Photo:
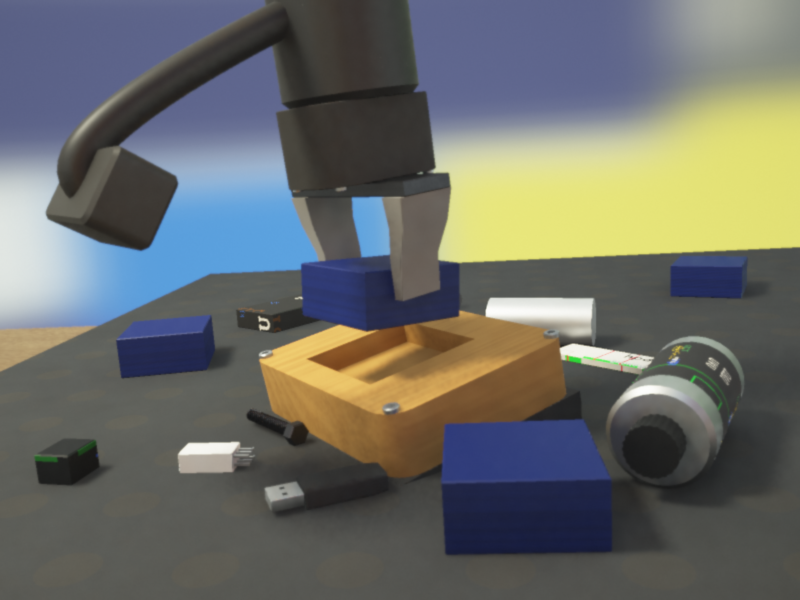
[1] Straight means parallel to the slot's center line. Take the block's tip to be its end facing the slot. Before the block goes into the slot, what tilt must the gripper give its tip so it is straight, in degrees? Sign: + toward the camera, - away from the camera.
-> -6°
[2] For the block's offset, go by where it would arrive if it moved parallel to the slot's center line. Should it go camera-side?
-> No.
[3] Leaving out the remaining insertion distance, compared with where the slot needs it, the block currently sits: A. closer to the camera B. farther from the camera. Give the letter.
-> A
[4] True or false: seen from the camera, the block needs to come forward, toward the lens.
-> False
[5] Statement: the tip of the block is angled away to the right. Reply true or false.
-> false
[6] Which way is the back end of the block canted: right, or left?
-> It's canted right.
